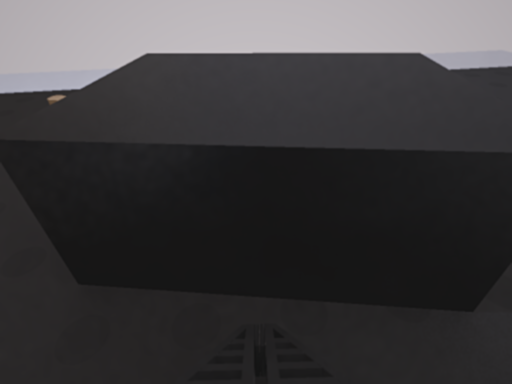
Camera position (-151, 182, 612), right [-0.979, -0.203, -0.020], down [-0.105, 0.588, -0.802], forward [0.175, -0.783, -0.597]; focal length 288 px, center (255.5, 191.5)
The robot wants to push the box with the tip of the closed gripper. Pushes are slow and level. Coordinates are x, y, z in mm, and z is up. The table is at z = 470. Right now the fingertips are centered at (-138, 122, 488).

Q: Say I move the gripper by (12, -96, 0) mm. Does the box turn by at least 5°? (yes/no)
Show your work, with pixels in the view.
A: The push goes from (259, 337) to (268, 198).
In the view, it goes mostly up.
The center of mass is at (272, 152). Projected to the push's height, it's at (271, 186).
The push's line passes through the center of mass.
Pushing up, through the center of mass, slides it with almost no turn.
Answer: no
